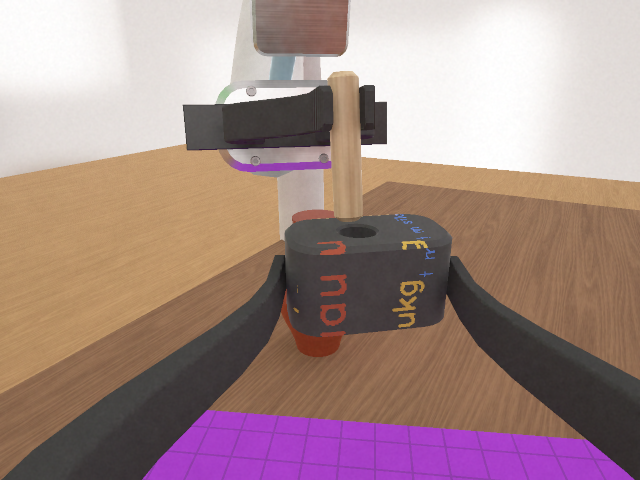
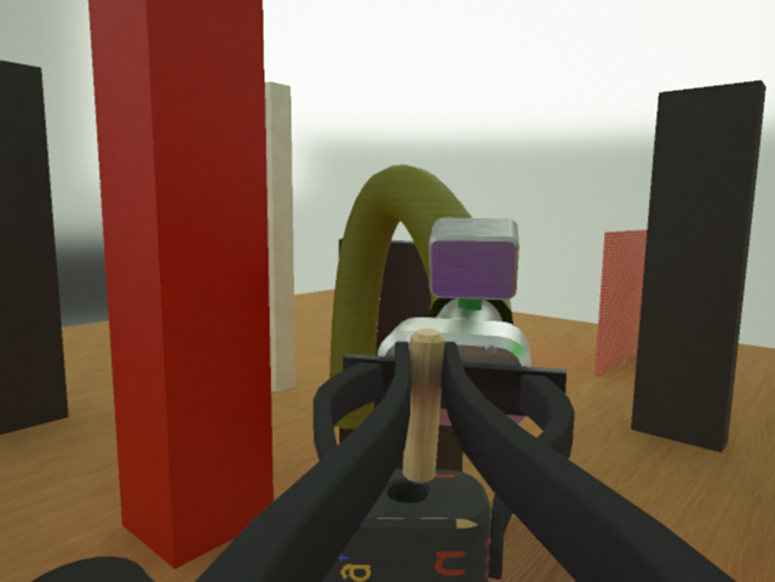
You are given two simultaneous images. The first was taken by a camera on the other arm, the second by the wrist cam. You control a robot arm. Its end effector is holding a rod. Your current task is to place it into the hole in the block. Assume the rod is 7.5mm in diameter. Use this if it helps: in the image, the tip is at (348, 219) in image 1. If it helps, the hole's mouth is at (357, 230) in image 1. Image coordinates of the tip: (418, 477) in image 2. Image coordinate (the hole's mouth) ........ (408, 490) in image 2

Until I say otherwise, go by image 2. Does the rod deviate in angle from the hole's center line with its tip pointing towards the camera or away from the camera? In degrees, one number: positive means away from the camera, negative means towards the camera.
6
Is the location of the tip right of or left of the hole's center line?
Right
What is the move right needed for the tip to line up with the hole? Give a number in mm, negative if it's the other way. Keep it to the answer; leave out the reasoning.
-2
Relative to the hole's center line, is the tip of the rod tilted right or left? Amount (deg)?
2 degrees left
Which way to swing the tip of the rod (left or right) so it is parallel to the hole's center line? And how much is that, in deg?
2 degrees right
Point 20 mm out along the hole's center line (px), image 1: (359, 153)
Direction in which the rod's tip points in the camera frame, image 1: [0.06, 0.96, 0.26]
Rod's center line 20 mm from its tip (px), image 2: (423, 398)
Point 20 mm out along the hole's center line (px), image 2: (409, 407)
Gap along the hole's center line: 3 mm
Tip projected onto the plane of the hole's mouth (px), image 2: (418, 490)
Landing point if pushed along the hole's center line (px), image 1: (348, 231)
